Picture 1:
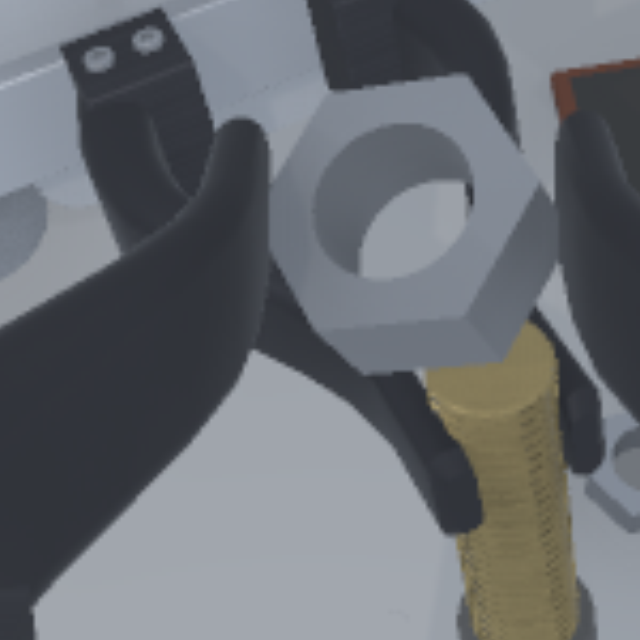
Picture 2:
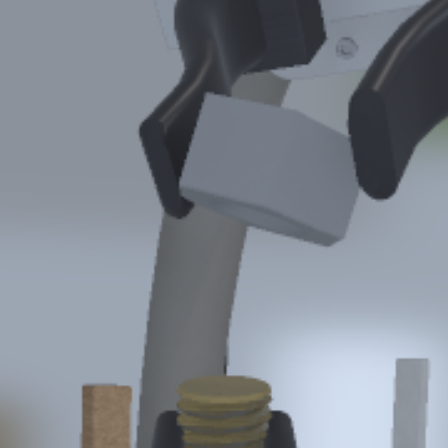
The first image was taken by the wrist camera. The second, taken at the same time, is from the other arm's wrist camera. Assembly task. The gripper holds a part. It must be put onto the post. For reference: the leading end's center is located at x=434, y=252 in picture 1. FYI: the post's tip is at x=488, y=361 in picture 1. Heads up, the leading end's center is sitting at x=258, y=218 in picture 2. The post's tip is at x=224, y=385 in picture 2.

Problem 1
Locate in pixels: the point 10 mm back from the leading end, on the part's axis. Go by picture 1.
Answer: x=403, y=214

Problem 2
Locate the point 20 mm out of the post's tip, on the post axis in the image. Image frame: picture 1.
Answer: x=472, y=251

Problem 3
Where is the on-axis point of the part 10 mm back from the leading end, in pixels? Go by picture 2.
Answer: x=278, y=154

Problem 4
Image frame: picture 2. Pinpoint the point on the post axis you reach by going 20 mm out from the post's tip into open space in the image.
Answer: x=224, y=259

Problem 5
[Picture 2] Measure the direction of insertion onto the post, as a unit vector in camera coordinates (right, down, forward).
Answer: [0.00, 0.94, 0.33]

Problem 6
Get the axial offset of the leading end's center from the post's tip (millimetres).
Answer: 25.9 mm

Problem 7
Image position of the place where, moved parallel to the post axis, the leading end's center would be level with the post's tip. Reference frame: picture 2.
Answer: x=256, y=381

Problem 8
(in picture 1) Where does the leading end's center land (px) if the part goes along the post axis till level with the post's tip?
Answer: x=459, y=397

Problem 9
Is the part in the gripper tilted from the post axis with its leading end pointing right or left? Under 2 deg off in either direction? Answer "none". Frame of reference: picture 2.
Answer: Left

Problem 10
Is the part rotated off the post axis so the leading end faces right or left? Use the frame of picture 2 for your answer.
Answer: Left

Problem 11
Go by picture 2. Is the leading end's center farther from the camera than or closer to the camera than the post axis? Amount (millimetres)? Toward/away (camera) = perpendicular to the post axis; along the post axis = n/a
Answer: Farther, 3.1 mm

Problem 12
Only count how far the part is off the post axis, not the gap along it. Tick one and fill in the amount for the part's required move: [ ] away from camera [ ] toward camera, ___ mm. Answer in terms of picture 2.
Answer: Toward camera, 3.1 mm

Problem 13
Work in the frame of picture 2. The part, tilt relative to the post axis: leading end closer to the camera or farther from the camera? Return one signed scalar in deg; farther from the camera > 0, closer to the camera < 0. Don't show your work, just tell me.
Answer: -11

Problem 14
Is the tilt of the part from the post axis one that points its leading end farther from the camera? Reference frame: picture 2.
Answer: No
